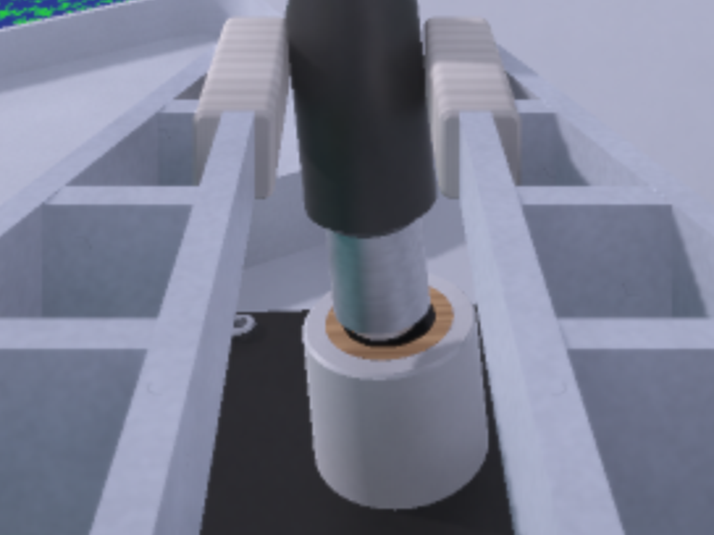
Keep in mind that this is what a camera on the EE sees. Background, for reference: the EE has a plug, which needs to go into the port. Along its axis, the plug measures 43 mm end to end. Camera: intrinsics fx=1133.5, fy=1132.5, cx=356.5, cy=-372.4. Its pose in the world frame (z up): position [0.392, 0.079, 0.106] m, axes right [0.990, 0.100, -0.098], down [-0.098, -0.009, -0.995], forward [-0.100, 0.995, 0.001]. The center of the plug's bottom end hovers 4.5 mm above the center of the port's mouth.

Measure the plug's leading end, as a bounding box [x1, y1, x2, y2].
[349, 297, 416, 339]

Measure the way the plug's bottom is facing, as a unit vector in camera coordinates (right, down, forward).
[0.10, 0.99, 0.00]

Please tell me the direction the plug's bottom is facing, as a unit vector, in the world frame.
[0.00, 0.00, -1.00]

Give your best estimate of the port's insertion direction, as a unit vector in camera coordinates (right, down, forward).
[0.10, 1.00, 0.00]

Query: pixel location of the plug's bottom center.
(383, 318)

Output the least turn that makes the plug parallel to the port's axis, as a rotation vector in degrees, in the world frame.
[0, 0, 0]

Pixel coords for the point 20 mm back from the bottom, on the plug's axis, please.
(365, 145)

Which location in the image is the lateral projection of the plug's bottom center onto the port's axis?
(385, 281)

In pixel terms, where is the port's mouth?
(389, 318)

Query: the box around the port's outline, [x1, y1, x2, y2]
[342, 290, 435, 348]

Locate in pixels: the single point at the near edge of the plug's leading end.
(385, 339)

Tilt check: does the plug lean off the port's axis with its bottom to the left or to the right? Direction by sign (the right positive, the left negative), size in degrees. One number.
0

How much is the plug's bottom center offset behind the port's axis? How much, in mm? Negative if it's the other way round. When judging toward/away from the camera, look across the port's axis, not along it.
-7.2

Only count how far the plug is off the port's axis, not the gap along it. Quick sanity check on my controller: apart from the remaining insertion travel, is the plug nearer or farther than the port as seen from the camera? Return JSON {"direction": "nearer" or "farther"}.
{"direction": "nearer"}

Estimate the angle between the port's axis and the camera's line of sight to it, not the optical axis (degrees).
59

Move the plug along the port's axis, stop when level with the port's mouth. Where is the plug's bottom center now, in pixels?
(387, 356)

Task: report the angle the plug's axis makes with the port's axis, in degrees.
0
